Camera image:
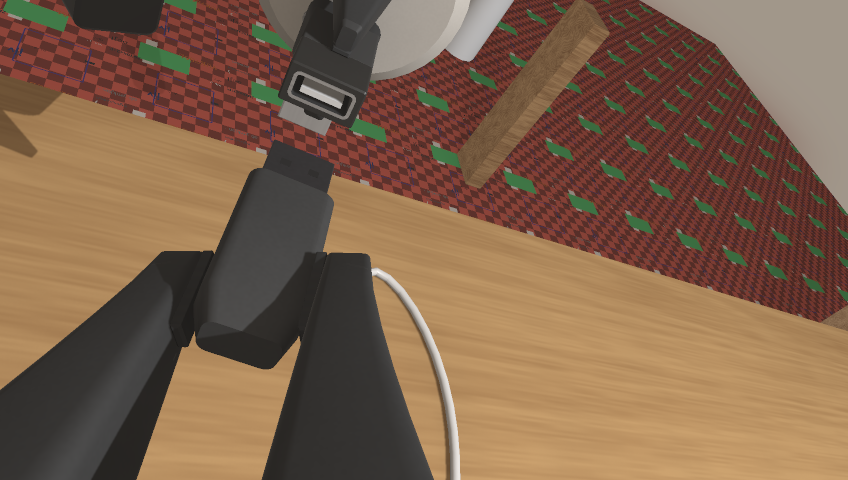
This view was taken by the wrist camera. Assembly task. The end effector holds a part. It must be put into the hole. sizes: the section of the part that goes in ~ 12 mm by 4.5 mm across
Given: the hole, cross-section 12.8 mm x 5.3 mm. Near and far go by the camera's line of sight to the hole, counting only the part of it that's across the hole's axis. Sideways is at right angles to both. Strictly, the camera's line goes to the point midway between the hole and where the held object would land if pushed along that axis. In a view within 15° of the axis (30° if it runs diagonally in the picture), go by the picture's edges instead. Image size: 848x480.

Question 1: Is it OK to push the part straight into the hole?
Yes. It's lined up and straight, so push it straight in.

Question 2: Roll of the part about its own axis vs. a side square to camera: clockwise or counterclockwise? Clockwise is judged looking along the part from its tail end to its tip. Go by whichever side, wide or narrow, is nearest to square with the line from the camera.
Clockwise

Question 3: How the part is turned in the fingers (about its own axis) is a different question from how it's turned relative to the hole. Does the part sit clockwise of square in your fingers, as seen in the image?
Yes

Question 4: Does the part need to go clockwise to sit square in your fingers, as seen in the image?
No
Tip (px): (301, 160)
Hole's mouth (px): (321, 95)
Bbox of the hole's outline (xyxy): [290, 73, 353, 117]
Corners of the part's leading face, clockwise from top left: (274, 138), (335, 163), (326, 181), (267, 156)
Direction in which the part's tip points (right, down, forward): [0.04, -0.63, 0.77]
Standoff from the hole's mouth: 26 mm
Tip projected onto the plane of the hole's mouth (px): (322, 95)
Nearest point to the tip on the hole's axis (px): (300, 160)
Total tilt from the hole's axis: 0.2 degrees
